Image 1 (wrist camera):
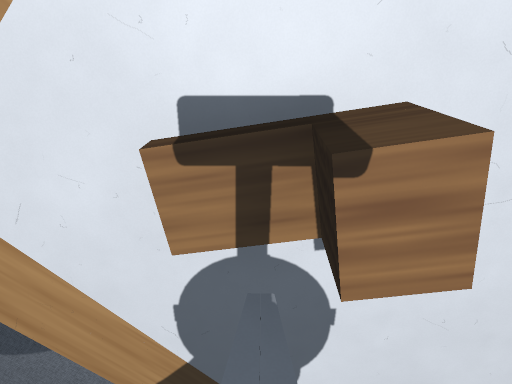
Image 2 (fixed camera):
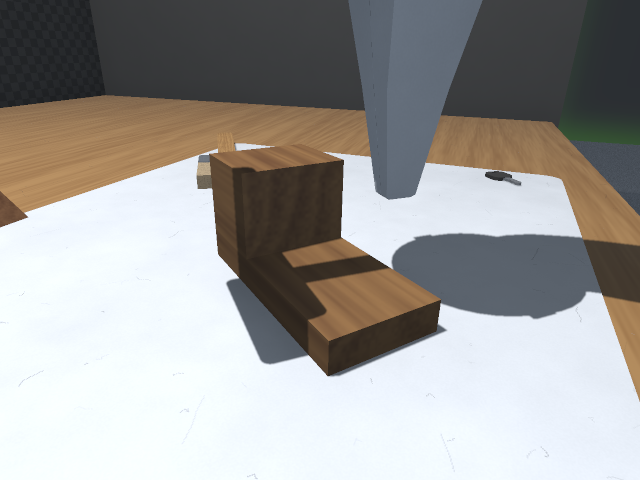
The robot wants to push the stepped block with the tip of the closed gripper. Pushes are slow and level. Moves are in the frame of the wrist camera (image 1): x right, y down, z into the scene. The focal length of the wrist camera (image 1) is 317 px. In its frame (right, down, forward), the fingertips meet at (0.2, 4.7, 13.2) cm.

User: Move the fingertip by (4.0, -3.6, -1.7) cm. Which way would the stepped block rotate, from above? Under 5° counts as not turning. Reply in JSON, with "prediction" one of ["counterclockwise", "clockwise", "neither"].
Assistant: {"prediction": "counterclockwise"}
